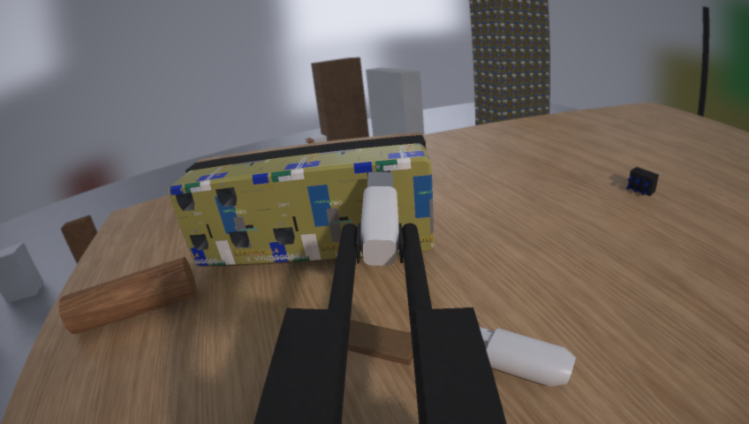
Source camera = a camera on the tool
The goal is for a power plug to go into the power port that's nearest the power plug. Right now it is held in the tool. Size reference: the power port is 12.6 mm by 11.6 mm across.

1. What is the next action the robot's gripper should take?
Swing the power plug's rear end 8 degrees towards the camera, pivoting on its tip. Turn it 5 degrees counterclockwise, as seen from its rear end. Move the power plug 3.7 mm away from the camera. Then push it straight in.
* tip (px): (380, 181)
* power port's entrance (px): (379, 181)
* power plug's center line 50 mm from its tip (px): (379, 245)
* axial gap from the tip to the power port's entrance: 9.5 mm
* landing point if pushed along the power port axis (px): (380, 175)
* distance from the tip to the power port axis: 3.8 mm
